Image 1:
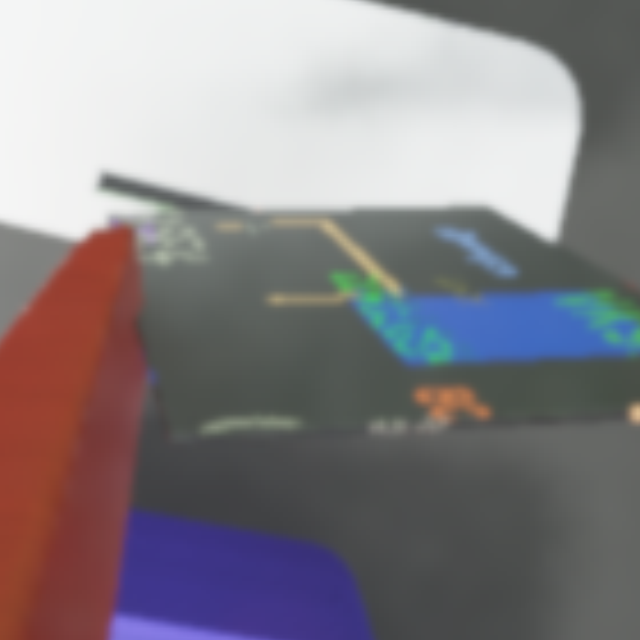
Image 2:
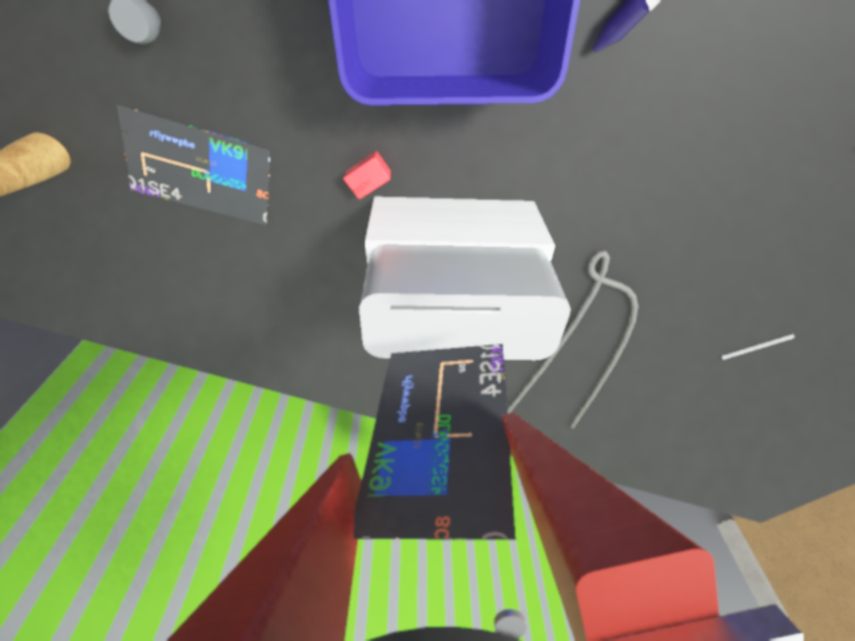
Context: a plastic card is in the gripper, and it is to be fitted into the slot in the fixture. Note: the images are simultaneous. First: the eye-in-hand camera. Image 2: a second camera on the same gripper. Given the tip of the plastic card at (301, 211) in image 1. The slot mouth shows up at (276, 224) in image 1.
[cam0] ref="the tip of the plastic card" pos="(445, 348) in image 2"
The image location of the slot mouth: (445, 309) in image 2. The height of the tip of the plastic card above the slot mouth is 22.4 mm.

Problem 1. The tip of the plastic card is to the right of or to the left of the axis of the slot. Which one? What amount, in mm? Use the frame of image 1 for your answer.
2 mm right

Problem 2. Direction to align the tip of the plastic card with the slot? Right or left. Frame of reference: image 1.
Left

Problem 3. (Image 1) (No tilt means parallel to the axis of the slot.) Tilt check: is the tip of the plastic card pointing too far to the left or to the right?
left

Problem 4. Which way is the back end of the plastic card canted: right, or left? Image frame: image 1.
It's canted right.

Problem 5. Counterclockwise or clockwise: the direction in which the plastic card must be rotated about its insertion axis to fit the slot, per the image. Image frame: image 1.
clockwise

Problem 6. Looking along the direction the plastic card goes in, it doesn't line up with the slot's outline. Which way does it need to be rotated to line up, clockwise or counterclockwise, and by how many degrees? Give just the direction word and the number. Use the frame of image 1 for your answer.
clockwise 13.8

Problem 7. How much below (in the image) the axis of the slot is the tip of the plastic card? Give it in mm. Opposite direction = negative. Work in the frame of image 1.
-5
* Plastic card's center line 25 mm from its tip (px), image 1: (341, 250)
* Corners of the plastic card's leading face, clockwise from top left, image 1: (115, 212), (478, 203), (478, 210), (115, 218)
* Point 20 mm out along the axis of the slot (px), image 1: (287, 249)
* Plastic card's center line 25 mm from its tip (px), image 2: (442, 389)
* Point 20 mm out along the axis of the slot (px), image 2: (446, 336)
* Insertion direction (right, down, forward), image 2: [-0.02, -0.66, 0.75]
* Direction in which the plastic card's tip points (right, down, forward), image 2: [0.08, -0.66, 0.75]
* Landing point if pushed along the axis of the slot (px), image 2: (443, 317)
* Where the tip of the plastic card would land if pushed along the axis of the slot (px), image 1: (287, 187)
